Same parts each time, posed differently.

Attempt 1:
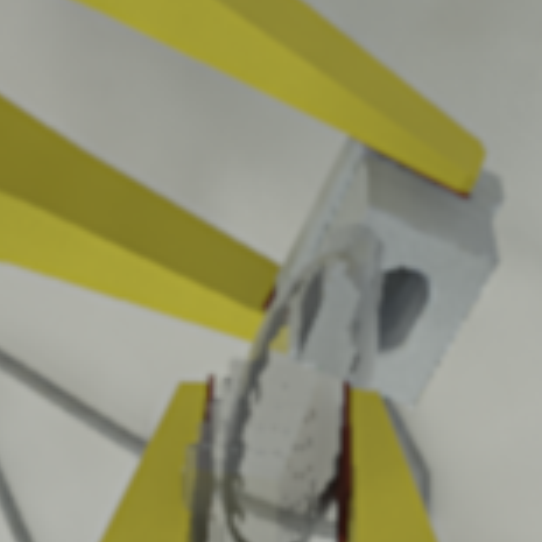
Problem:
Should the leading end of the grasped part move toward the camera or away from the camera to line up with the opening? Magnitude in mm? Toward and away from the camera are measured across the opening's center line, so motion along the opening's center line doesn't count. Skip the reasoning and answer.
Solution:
Away, 9 mm
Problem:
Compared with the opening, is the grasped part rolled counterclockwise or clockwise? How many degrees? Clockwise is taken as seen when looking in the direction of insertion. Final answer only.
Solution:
Counterclockwise, 22.0°
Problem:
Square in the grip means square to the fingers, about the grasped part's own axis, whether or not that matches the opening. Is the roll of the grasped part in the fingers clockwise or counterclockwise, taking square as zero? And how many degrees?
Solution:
Clockwise, 0.5°
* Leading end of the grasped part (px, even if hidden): [354, 271]

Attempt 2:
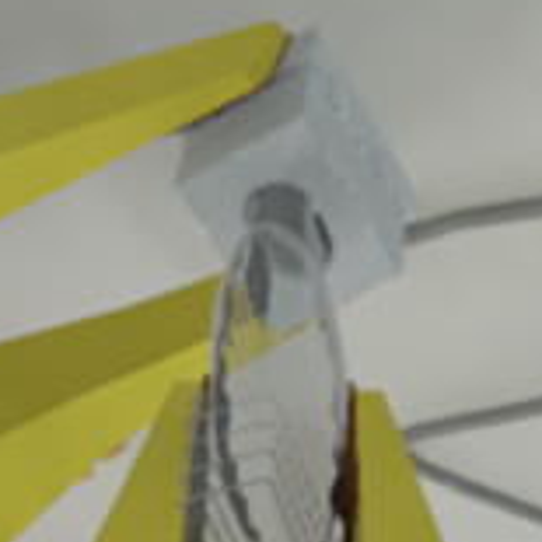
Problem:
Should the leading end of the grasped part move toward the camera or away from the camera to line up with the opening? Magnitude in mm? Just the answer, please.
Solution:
Away, 2 mm
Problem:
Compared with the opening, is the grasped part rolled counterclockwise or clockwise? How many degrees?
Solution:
Clockwise, 13.0°
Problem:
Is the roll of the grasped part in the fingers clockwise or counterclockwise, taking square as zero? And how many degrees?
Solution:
Counterclockwise, 20.7°
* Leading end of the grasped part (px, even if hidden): [288, 230]
